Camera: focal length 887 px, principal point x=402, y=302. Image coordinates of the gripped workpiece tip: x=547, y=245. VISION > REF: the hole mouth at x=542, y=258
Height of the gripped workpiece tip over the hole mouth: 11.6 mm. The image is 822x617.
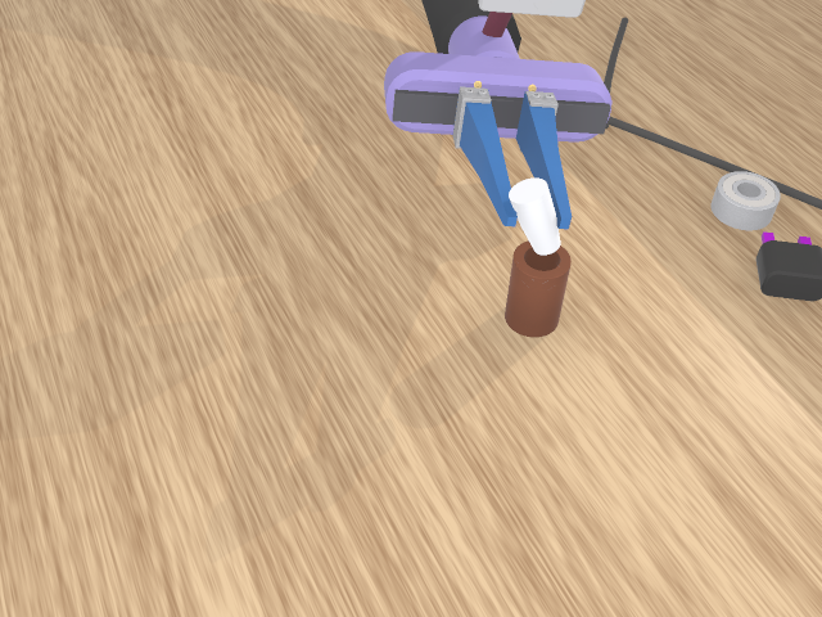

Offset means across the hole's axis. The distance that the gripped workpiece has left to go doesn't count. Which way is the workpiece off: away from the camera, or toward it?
toward
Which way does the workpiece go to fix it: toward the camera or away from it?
Away from the camera, 2 mm.
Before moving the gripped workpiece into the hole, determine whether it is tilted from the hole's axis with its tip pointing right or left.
right
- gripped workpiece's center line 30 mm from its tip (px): x=532, y=202
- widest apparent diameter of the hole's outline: 37 px
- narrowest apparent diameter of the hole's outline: 25 px
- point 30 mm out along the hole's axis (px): x=549, y=216
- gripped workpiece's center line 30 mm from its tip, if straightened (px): x=555, y=202
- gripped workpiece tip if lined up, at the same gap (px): x=545, y=242
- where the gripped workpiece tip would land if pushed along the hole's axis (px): x=544, y=261
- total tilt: 22°
